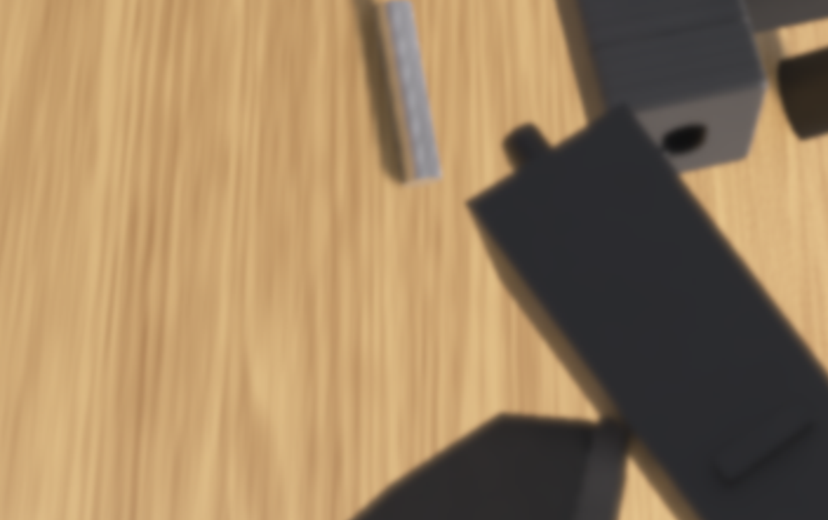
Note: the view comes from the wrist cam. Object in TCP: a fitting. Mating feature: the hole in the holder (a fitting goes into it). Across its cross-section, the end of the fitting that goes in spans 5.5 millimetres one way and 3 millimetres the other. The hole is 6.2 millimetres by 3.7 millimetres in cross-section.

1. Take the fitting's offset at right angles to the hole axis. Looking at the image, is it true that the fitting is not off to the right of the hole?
Yes

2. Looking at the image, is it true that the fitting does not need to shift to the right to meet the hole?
No

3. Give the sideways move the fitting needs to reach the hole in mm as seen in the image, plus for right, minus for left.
+12.2 mm

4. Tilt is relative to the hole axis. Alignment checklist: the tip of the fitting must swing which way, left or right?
right

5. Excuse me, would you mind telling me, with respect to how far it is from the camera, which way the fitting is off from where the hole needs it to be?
Too near the camera

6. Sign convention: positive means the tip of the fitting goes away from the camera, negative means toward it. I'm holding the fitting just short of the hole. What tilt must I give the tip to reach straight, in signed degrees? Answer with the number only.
-4

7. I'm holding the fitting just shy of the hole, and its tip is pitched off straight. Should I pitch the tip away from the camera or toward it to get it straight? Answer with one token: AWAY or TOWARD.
TOWARD

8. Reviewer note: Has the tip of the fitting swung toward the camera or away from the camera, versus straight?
The tip has swung 4° away from the camera.
